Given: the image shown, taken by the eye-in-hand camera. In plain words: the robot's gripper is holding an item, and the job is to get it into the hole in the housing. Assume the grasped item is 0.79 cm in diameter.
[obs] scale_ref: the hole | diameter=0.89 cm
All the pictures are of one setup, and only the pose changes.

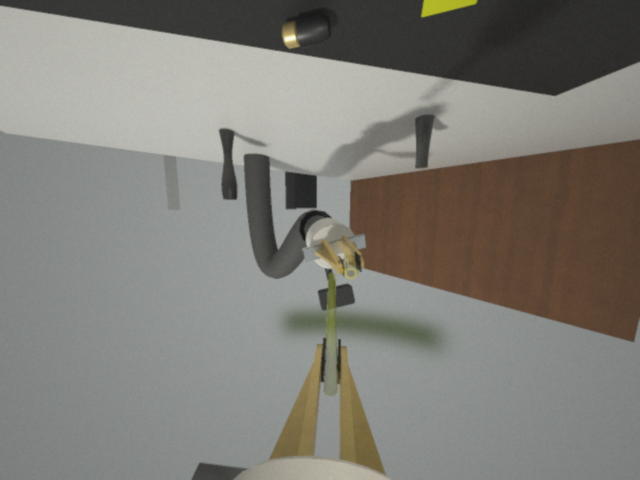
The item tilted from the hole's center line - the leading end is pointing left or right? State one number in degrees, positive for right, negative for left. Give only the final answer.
-1
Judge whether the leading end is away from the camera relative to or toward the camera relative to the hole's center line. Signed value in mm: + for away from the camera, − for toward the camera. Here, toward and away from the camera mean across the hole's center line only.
-4

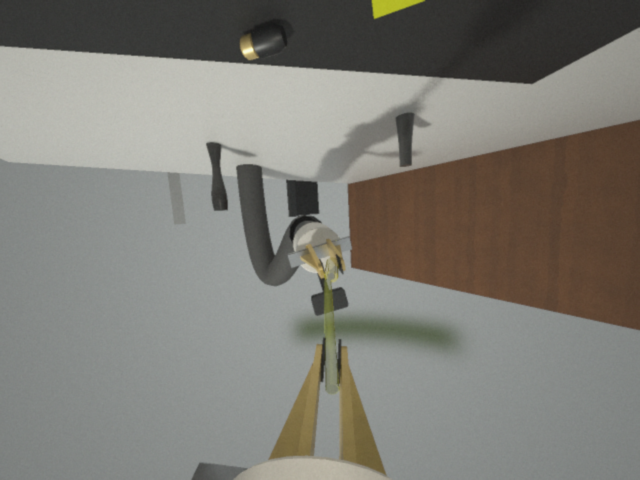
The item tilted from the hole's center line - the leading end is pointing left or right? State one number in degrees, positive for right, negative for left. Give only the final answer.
-4
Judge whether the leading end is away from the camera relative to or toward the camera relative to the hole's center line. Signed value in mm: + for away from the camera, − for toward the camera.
3
